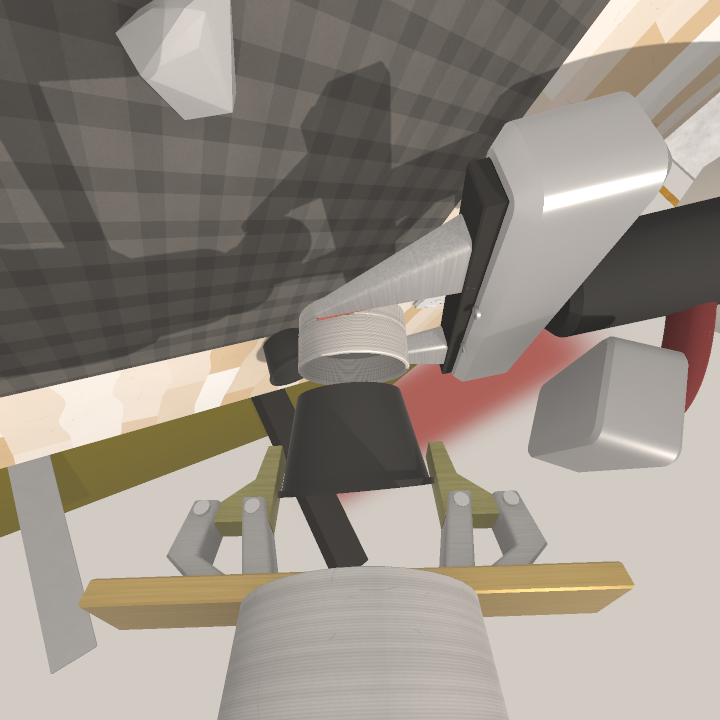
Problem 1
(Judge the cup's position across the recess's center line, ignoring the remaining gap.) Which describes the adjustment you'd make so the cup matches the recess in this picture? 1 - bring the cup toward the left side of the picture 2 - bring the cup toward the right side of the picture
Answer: 2
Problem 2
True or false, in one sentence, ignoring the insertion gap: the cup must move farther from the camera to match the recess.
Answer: True, it must move farther from the camera.
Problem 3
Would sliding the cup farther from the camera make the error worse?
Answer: No
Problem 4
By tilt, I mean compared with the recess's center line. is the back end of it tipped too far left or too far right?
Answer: right
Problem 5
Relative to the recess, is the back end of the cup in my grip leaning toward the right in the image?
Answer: Yes
